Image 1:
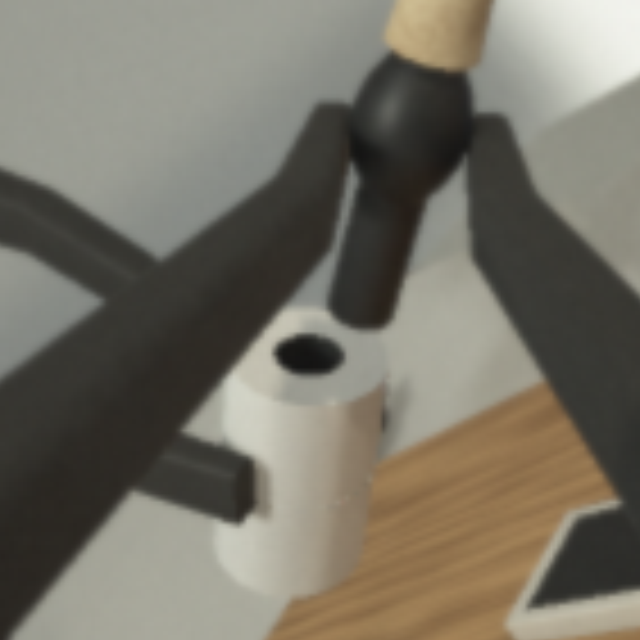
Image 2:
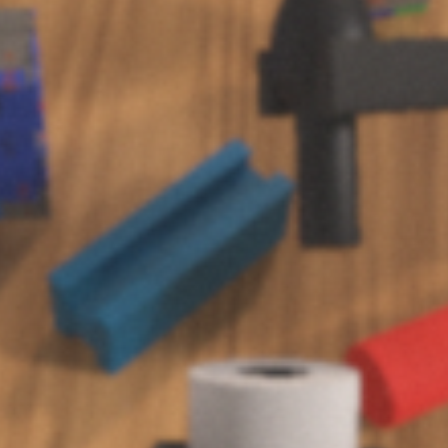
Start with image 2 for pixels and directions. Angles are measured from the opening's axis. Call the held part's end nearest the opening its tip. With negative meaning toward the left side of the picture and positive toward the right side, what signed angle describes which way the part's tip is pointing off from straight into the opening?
+3.5°
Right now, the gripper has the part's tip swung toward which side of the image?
Right
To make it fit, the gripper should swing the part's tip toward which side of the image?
Left
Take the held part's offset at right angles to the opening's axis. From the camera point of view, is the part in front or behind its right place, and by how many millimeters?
Behind, 12 mm
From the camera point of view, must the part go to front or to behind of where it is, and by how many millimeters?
To front, 12 mm
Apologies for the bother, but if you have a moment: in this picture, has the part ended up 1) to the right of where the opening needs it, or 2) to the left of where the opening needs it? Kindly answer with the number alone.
1
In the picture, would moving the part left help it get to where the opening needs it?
Yes
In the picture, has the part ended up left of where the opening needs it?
No
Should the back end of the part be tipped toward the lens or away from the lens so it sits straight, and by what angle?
Toward the lens, 6.2°
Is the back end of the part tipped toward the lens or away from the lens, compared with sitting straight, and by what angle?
Away from the lens, 6.2°
